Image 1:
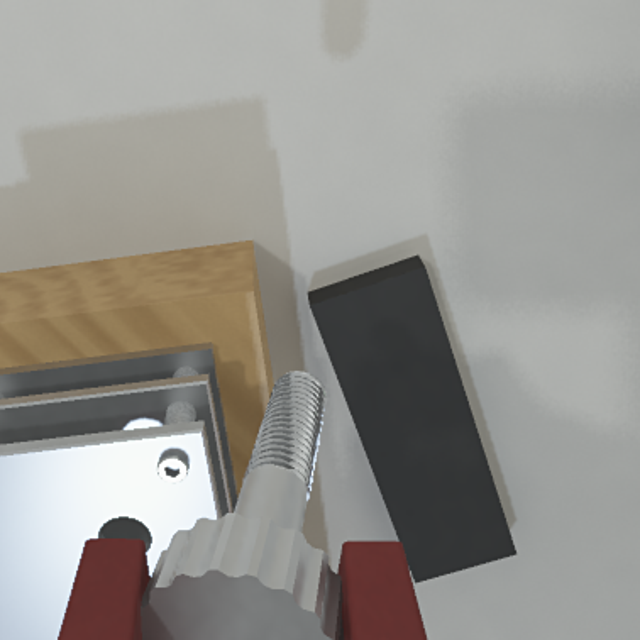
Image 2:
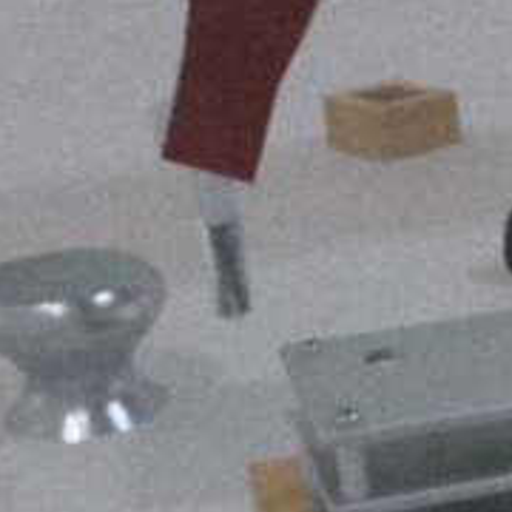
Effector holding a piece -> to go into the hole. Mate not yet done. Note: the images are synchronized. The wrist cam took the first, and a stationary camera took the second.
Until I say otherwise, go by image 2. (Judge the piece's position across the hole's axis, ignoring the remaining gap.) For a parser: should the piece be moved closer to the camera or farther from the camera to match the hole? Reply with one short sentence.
It should be moved closer to the camera.
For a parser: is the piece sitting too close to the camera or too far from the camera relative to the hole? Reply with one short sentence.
It is too far from the camera.
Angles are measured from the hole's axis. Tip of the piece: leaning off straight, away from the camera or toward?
Away
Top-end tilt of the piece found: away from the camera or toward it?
The top end is tilted 11° toward the camera.
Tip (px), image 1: [299, 393]
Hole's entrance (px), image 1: [124, 538]
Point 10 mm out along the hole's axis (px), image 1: [114, 587]
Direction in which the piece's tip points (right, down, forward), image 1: [0.20, -0.34, 0.92]
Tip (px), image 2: [233, 310]
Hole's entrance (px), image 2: [385, 357]
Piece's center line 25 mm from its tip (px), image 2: [216, 199]
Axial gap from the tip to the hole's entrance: 3.1 mm
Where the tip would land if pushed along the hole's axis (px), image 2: [235, 324]
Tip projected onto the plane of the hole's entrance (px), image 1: [298, 382]
